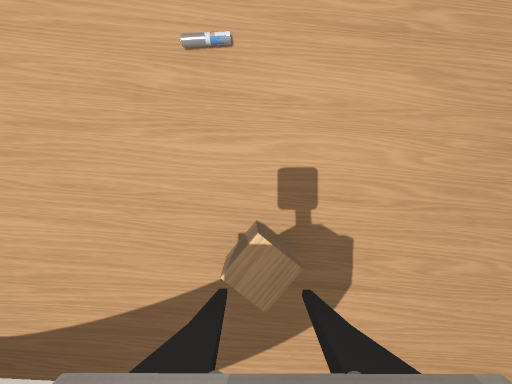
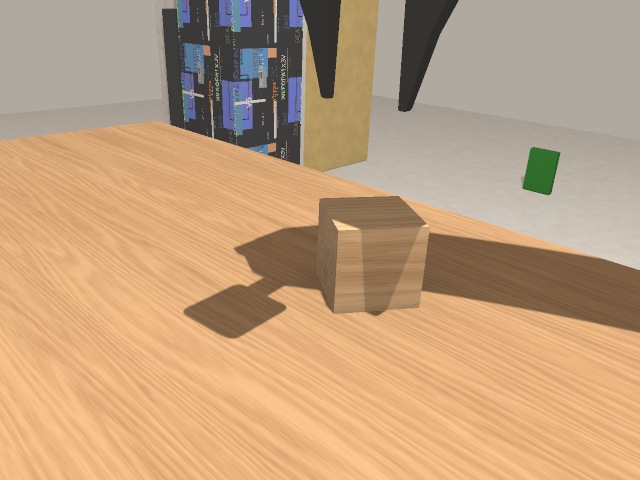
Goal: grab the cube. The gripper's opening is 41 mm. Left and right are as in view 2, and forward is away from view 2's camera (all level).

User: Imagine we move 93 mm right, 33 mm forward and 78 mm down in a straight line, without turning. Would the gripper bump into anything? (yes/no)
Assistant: no
